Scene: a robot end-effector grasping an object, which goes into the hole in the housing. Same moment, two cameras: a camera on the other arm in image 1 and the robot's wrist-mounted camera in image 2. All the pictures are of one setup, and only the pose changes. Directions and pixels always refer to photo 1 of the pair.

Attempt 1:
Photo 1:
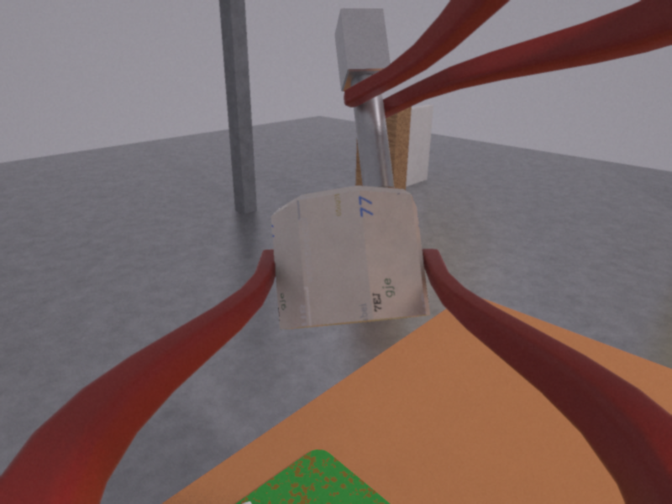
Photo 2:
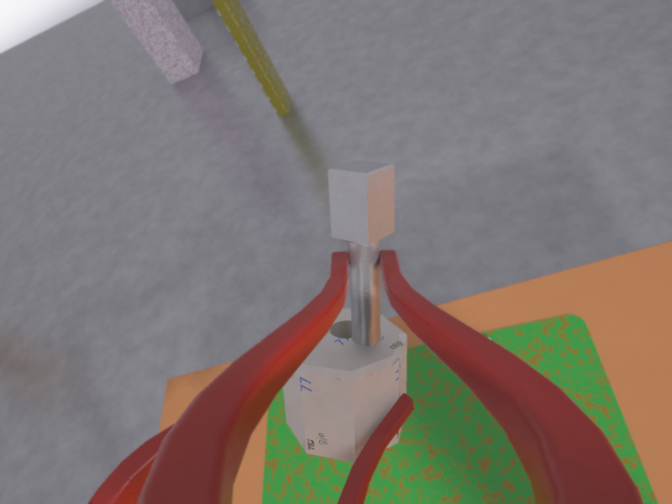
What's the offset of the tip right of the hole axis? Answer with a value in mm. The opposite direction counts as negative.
13.5
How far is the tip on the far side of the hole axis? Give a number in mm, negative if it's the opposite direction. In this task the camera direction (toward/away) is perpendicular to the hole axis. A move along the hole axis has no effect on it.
-2.5
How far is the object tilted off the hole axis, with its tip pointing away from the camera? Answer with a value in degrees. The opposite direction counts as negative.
0.1
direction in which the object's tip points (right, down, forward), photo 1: [0.11, 0.98, -0.15]

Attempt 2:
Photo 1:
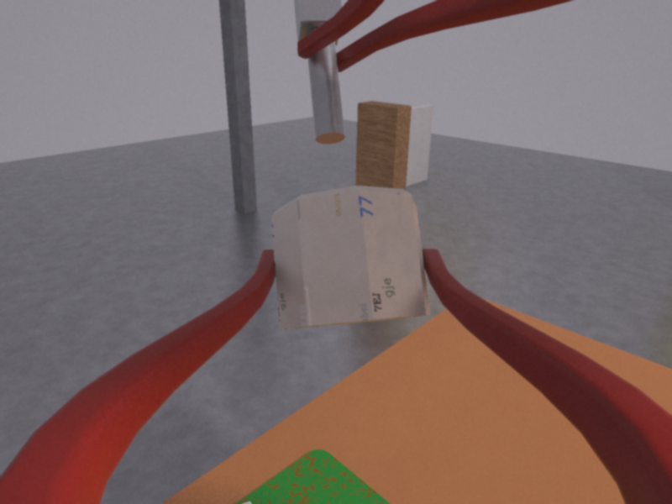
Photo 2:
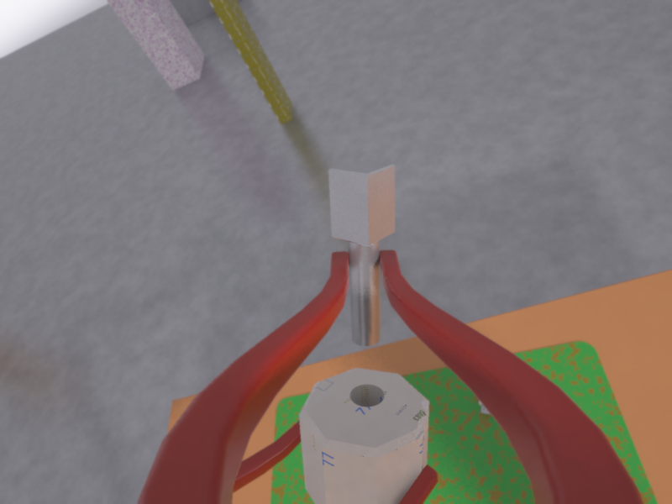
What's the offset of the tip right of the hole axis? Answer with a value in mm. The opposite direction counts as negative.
0.0
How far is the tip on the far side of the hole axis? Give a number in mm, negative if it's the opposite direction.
0.0
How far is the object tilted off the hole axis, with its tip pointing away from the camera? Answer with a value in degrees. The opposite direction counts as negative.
0.0
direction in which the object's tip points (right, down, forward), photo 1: [0.10, 0.98, -0.16]

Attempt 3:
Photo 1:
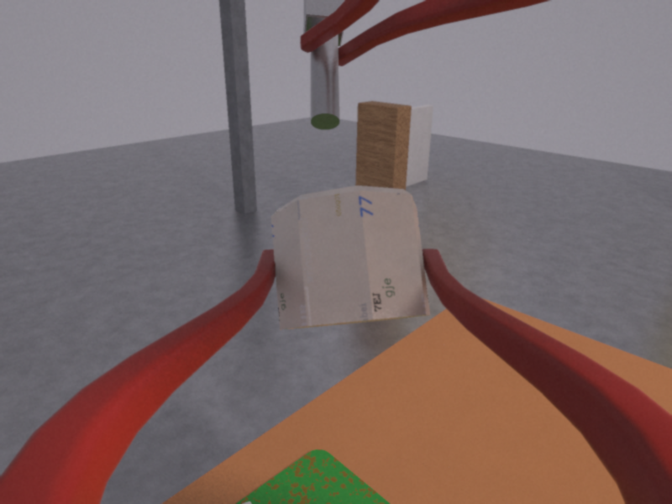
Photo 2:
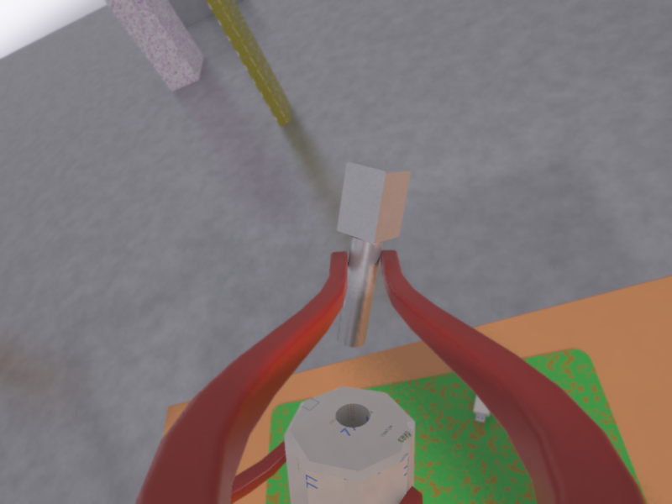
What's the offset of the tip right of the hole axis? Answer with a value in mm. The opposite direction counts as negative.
-1.1
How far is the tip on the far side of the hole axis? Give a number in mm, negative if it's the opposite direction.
1.3
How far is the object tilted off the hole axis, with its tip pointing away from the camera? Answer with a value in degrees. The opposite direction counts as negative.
-9.8
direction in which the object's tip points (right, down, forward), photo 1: [0.02, 0.95, -0.32]
